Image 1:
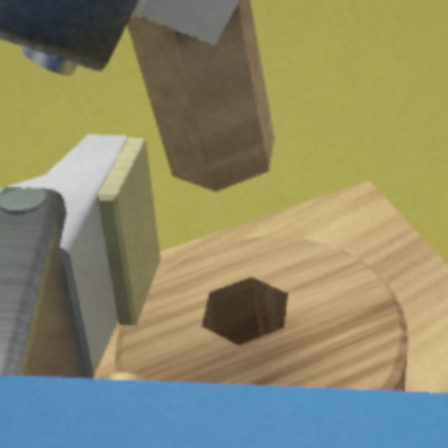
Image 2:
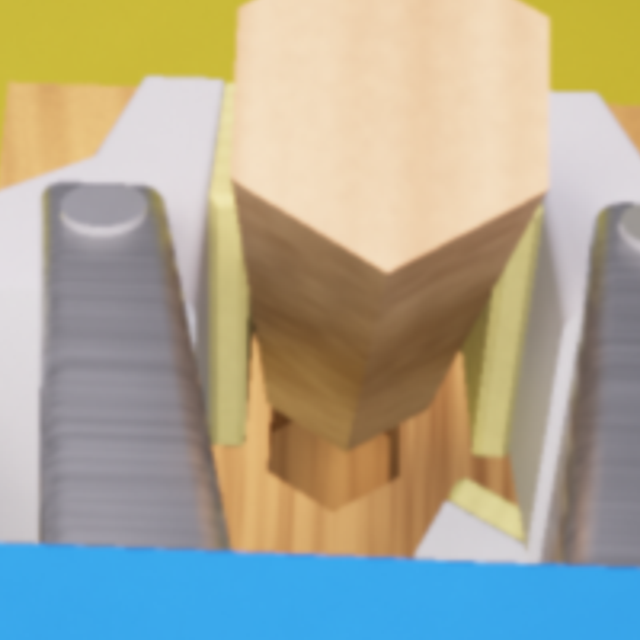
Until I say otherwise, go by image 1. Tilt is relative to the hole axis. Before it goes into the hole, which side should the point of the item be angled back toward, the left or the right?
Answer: It should be angled back toward the left.
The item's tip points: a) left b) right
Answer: b
